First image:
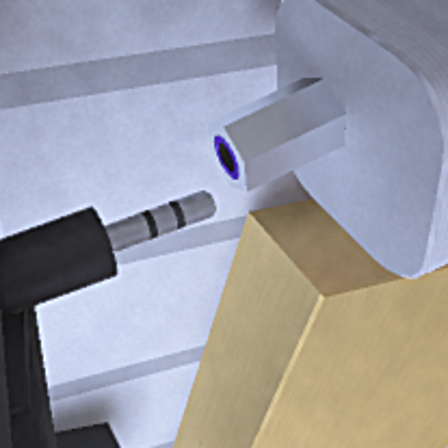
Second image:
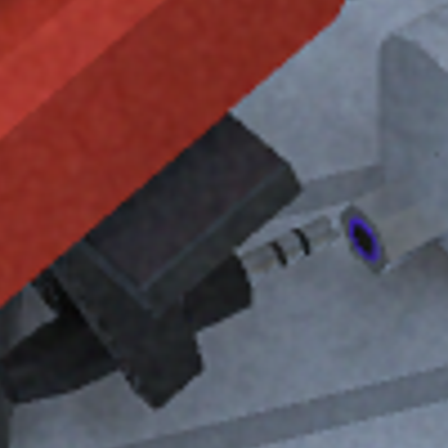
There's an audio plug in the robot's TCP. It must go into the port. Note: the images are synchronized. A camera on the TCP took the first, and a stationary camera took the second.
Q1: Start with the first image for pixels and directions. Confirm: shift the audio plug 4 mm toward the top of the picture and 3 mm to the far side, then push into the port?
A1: No. Tilt the audio plug's tail end 5° toward the bottom of the picture and 2° to the far side, pivoting on its tip. Then make that move, and push it straight in.
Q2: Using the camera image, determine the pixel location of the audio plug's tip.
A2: (211, 202)
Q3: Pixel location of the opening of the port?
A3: (226, 157)
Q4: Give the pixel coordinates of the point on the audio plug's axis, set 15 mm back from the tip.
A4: (95, 244)
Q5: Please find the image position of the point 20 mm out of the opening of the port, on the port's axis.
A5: (83, 225)
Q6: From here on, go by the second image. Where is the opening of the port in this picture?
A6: (363, 239)
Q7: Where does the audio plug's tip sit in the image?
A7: (332, 227)
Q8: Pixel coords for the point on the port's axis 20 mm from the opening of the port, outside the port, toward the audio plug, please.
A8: (233, 309)
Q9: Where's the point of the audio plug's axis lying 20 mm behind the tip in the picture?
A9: (192, 294)
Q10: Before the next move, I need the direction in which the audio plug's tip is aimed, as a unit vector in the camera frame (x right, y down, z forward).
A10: [0.83, -0.40, 0.39]
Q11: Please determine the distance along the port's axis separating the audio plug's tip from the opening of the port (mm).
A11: 5
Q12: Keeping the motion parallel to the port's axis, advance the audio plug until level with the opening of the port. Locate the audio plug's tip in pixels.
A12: (365, 209)
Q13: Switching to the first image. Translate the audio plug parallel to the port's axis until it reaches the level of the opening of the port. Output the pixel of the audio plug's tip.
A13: (249, 184)
